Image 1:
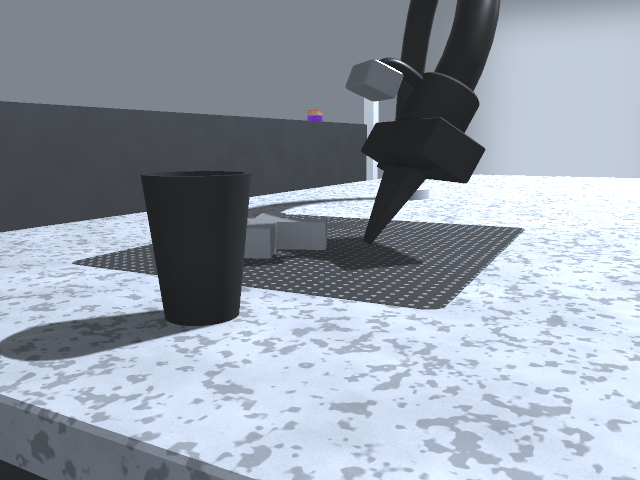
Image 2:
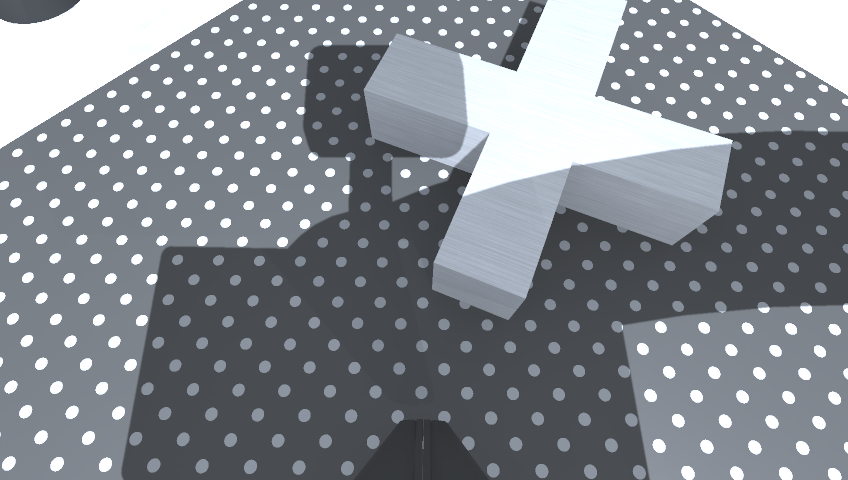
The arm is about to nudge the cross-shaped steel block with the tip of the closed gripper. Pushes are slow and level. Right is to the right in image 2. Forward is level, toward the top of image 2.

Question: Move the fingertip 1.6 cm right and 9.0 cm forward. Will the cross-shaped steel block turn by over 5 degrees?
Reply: Yes.
